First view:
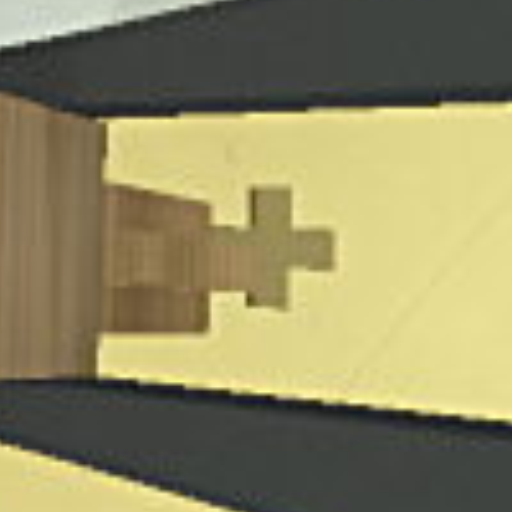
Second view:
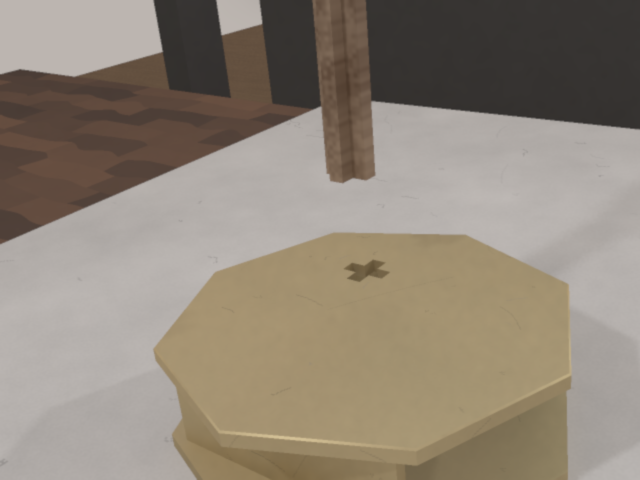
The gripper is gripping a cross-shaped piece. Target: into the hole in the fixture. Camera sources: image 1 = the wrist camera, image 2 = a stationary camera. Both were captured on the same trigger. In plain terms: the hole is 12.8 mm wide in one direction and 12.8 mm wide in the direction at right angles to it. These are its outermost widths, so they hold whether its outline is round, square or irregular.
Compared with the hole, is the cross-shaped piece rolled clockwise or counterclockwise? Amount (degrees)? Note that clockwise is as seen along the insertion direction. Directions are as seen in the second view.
0°
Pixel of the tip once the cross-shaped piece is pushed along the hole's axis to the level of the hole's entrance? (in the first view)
[260, 269]
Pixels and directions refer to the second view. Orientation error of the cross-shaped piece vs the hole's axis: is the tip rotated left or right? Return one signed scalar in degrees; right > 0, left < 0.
-1
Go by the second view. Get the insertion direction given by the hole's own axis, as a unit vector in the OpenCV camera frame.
[0.10, 0.90, 0.41]
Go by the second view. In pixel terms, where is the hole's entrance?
[366, 270]
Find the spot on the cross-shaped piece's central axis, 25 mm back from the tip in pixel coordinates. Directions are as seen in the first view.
[110, 260]
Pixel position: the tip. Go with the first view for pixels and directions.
[188, 268]
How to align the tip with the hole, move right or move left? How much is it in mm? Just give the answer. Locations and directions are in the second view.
2 mm right
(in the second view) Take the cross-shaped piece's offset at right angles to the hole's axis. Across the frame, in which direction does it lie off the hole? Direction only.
left
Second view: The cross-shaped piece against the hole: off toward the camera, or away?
toward the camera
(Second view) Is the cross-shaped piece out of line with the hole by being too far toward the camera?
Yes
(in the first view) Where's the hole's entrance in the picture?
[268, 247]
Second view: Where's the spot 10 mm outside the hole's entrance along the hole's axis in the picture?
[363, 237]
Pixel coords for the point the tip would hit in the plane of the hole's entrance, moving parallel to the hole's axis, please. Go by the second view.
[359, 273]
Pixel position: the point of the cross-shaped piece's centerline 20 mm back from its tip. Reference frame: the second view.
[345, 98]
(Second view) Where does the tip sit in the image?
[350, 174]
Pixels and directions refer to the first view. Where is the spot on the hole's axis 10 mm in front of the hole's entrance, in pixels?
[245, 246]
